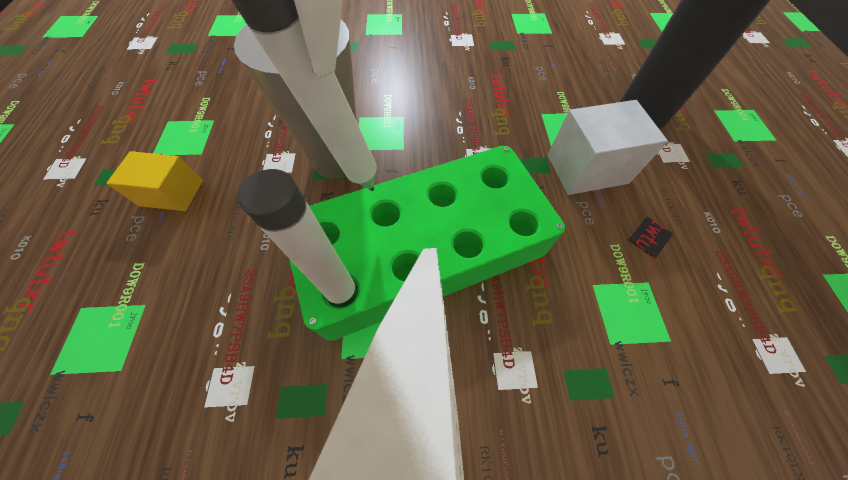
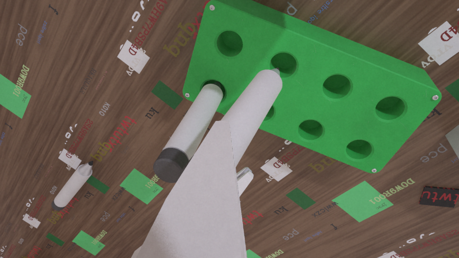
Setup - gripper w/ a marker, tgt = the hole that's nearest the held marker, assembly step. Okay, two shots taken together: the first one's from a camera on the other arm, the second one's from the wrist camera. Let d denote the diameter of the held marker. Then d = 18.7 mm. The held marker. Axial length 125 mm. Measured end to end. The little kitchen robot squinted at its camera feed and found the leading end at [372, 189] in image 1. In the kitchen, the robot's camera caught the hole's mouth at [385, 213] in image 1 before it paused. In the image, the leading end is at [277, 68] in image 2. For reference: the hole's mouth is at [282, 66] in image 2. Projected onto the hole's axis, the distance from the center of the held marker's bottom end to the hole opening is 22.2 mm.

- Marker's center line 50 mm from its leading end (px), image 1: [345, 140]
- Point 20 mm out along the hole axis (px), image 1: [382, 196]
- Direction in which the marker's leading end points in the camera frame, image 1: [0.10, 0.34, 0.94]
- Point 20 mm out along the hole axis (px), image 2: [280, 76]
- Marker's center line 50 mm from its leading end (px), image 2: [255, 101]
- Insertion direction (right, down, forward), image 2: [0.22, -0.54, 0.81]
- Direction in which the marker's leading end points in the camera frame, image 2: [0.38, -0.52, 0.76]
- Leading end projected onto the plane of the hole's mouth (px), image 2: [280, 57]
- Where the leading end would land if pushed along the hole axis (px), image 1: [377, 208]

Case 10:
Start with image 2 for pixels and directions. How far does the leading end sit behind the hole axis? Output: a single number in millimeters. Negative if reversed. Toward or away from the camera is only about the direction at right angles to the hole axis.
-6.5

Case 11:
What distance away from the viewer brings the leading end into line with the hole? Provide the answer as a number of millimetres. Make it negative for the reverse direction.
6.5

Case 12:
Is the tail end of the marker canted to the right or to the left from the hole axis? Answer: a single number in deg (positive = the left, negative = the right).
10

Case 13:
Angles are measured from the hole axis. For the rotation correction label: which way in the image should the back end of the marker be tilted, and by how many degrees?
Right, 10°

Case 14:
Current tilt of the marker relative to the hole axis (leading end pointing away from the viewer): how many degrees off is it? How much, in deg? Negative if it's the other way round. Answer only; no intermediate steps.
-2

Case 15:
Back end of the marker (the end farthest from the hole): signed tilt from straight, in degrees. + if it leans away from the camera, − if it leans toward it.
2°

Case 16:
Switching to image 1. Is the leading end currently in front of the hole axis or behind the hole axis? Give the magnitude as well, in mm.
Behind, 5.2 mm

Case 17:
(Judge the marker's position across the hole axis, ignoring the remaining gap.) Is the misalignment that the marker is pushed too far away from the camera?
Yes
